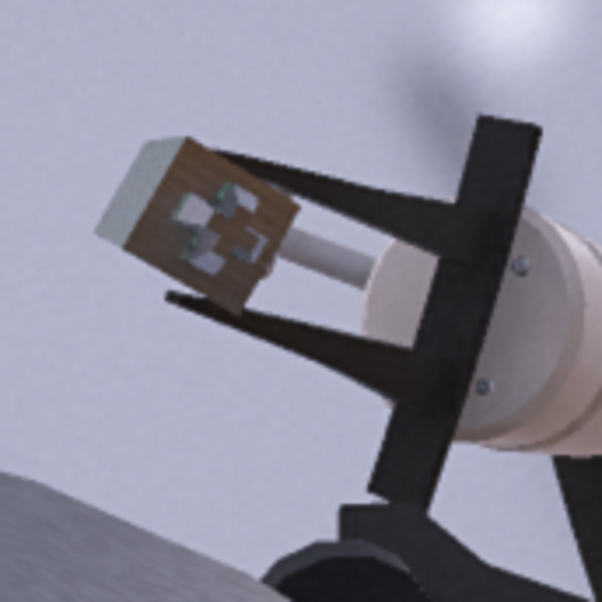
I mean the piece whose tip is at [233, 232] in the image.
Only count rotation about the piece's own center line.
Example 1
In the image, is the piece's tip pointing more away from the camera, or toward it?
toward
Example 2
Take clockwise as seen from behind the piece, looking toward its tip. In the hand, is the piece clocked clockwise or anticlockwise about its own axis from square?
anticlockwise
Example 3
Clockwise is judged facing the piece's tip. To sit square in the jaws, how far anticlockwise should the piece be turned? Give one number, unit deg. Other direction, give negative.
14
